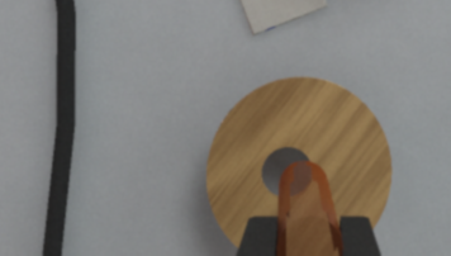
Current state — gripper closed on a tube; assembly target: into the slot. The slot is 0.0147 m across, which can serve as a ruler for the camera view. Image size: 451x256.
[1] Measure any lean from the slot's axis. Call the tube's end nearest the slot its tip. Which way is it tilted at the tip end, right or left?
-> right

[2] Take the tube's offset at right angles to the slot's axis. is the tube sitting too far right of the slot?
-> yes

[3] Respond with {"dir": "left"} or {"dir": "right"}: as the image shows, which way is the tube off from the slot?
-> {"dir": "right"}

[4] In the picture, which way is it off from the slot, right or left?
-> right

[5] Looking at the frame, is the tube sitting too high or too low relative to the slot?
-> Too high

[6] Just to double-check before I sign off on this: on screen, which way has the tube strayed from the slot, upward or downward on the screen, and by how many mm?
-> Upward, 2.6 mm
